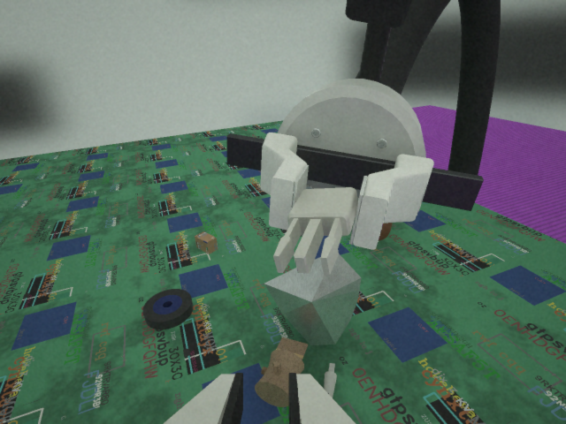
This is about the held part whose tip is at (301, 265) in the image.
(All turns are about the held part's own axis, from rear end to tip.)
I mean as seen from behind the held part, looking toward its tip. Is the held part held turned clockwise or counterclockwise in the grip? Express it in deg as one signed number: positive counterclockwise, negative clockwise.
-15.7
